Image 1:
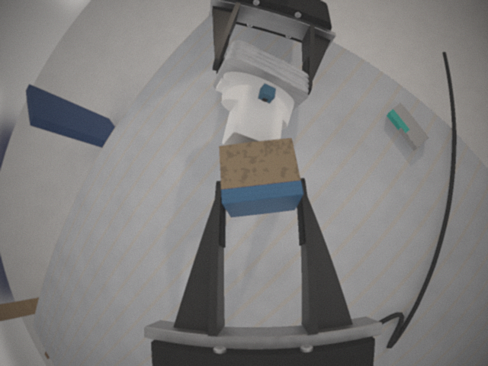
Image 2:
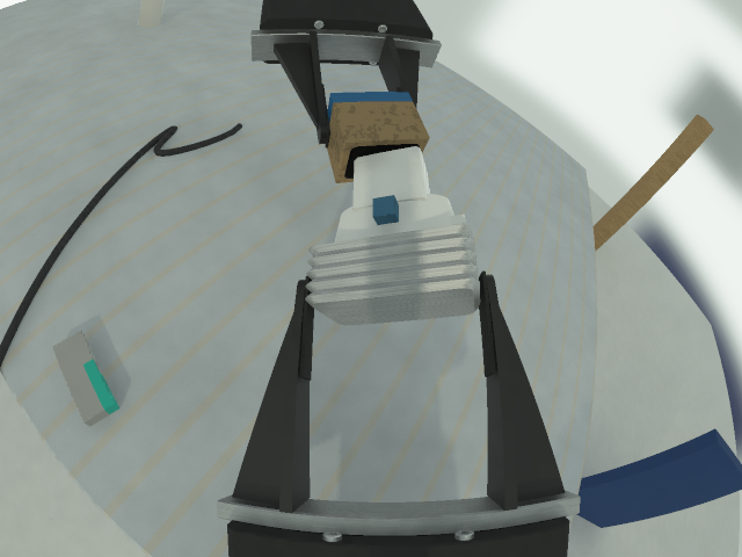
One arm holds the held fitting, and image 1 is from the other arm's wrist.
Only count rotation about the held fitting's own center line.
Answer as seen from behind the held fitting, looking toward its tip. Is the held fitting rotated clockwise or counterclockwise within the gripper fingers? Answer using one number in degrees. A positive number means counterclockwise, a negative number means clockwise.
13
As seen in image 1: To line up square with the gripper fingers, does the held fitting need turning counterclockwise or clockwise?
counterclockwise
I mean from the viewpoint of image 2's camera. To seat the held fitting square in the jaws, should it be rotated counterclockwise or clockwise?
clockwise
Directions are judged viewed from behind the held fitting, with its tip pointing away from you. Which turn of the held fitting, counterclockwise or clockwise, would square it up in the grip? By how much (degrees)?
clockwise, 13°
